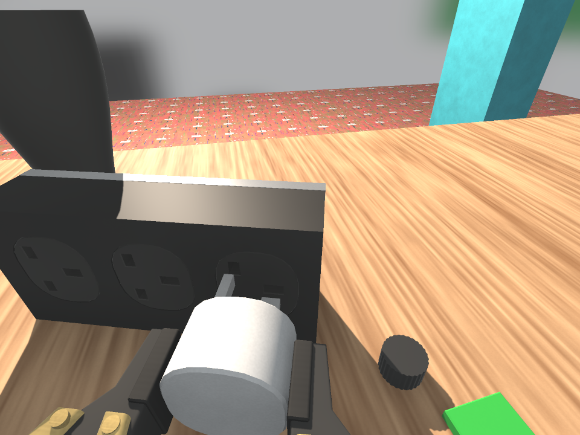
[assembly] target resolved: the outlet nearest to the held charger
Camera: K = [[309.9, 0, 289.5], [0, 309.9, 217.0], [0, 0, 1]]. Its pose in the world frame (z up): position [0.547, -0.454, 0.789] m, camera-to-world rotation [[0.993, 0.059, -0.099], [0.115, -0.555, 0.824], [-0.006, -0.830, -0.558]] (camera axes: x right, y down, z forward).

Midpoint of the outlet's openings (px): [256, 288]
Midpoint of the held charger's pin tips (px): [254, 298]
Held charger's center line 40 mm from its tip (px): [228, 393]
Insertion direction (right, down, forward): [0.11, -0.56, 0.82]
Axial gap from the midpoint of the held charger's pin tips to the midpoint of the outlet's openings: 6.4 mm
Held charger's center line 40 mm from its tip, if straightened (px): [228, 392]
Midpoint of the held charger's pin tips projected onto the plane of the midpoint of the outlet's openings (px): [257, 287]

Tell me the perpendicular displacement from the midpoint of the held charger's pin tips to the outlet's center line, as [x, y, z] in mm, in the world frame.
[-0.2, 0.0, -0.5]

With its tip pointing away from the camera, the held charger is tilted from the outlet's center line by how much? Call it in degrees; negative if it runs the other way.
0

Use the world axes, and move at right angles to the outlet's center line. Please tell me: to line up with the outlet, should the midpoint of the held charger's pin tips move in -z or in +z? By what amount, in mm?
-z, 0.5 mm

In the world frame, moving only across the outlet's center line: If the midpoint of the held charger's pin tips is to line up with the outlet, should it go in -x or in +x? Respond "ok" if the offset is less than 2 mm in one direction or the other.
ok

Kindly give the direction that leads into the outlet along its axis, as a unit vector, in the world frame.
[0.00, 1.00, 0.00]
